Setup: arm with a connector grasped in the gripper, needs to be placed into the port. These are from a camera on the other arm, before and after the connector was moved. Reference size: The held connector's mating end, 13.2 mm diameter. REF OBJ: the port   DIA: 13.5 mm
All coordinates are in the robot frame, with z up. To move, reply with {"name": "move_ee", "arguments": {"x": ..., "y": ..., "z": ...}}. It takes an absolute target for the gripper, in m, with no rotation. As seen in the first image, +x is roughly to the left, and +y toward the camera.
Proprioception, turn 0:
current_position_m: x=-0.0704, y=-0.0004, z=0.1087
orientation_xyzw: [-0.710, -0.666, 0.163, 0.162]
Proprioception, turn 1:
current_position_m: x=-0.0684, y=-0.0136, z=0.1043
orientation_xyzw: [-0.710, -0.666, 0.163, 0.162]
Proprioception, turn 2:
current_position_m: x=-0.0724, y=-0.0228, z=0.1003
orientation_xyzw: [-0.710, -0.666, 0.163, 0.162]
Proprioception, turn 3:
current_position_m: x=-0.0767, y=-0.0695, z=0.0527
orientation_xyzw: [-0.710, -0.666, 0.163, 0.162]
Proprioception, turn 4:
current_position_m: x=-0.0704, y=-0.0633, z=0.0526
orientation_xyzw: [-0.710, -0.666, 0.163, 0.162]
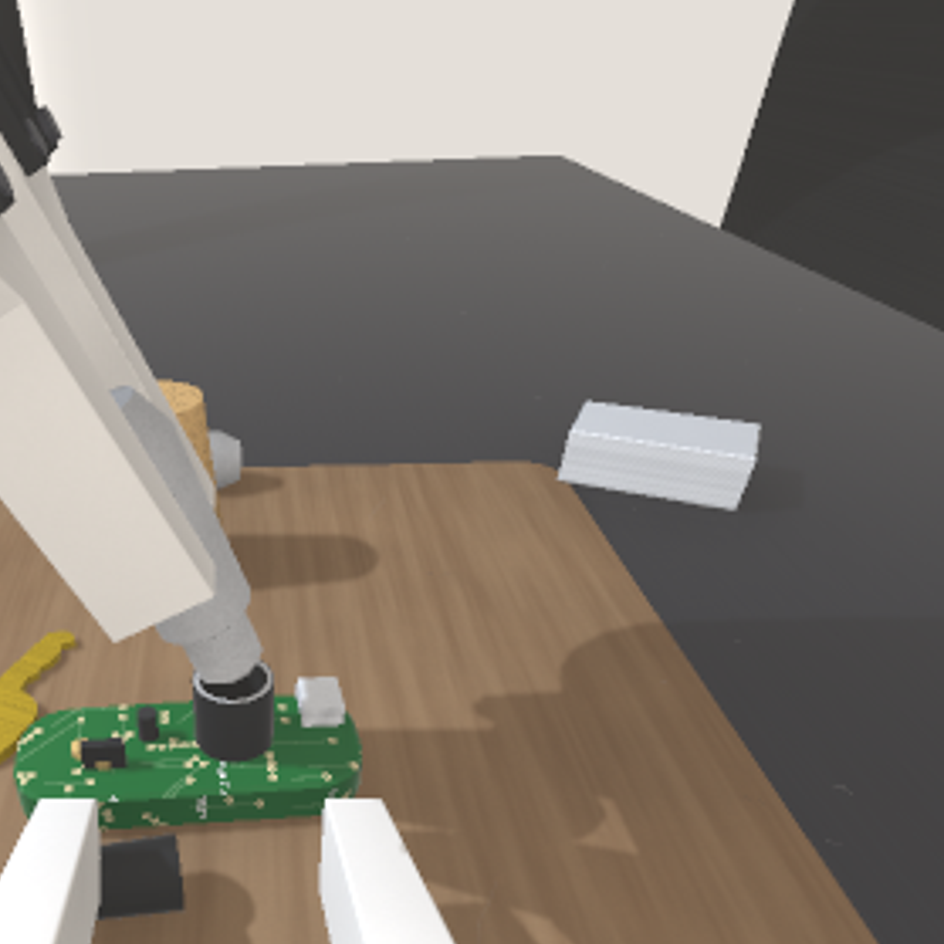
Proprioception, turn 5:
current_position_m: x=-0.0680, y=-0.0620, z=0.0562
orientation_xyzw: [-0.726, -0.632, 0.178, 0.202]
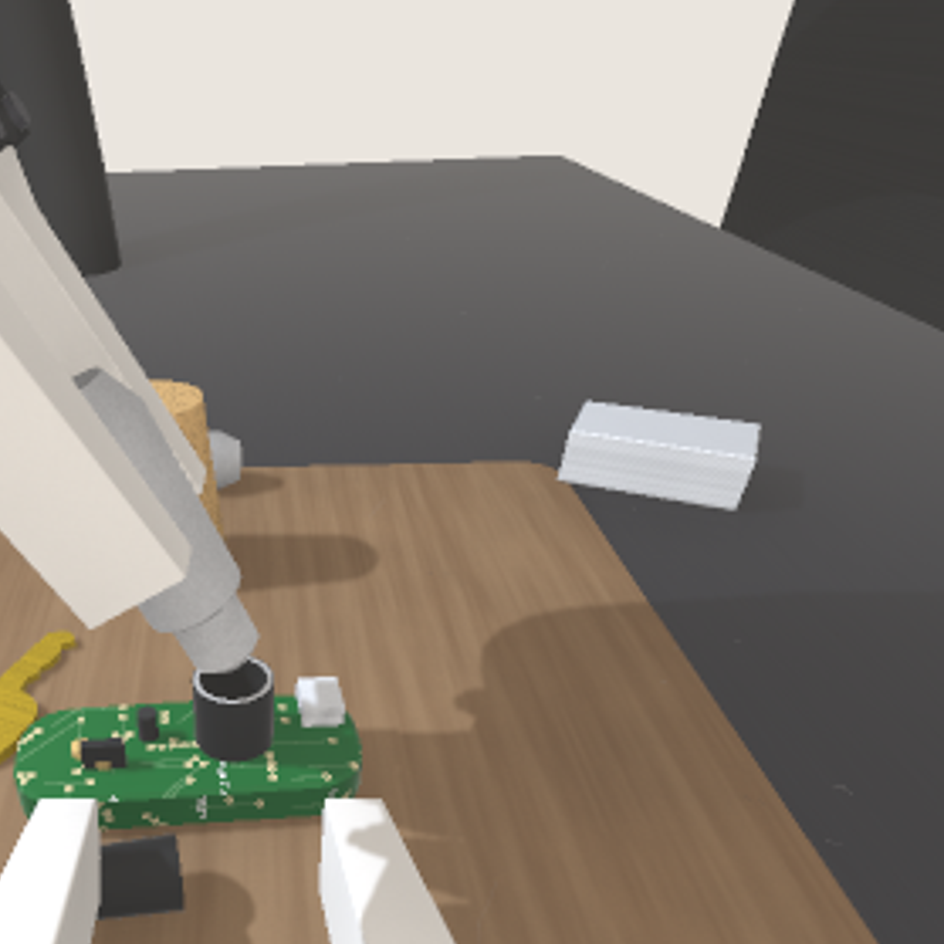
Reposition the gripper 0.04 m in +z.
{"name": "move_ee", "arguments": {"x": -0.0680, "y": -0.0620, "z": 0.0962}}
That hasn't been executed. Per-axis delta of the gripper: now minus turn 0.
x=0.0024, y=-0.0616, z=-0.0525
